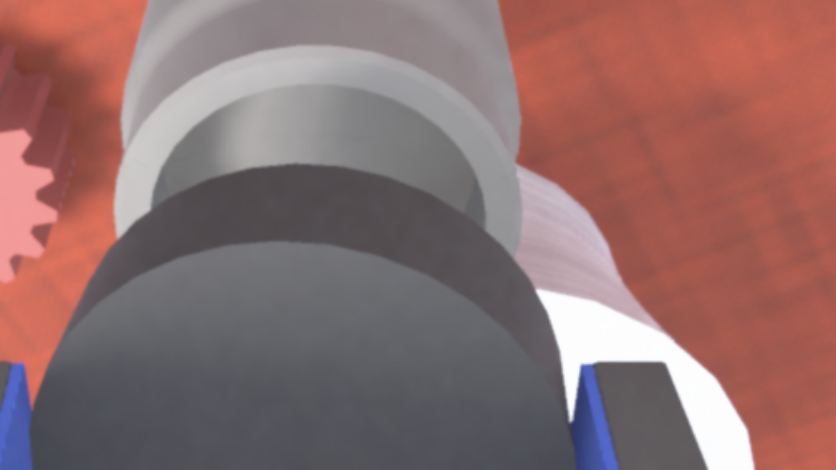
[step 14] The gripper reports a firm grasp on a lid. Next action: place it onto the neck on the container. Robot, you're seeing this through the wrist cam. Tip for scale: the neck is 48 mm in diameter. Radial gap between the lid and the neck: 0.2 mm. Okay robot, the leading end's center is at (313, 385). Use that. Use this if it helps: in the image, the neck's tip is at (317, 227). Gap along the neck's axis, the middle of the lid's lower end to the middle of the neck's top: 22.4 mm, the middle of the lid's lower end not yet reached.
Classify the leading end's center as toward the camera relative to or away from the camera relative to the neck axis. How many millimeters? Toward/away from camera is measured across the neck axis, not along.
Away, 3.3 mm

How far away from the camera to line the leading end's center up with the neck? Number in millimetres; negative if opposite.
-3.3

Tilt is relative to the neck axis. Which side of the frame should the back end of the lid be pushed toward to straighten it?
Right

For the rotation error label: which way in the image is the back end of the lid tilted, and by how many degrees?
Left, 4.5°

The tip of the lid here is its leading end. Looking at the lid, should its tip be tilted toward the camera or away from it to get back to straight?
toward
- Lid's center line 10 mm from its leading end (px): (303, 447)
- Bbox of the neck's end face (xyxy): [122, 57, 514, 374]
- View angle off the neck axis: 37.4°
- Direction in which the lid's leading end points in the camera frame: [0.10, -0.34, 0.93]
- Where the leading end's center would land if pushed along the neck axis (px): (317, 249)
